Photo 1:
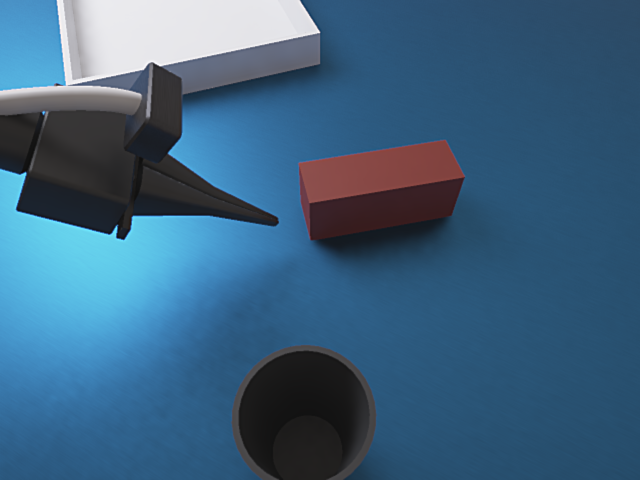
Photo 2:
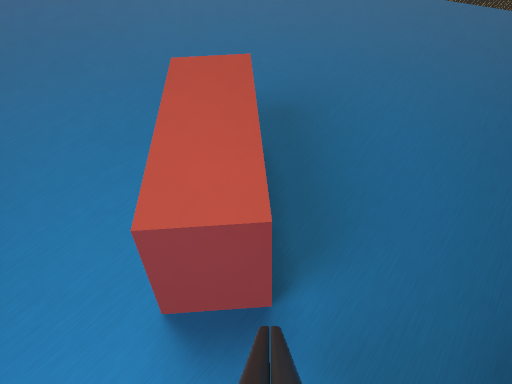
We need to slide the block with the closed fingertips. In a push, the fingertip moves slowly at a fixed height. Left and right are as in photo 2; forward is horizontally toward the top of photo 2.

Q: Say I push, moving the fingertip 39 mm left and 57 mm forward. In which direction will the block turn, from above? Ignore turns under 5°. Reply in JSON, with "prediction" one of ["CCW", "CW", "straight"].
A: {"prediction": "CW"}
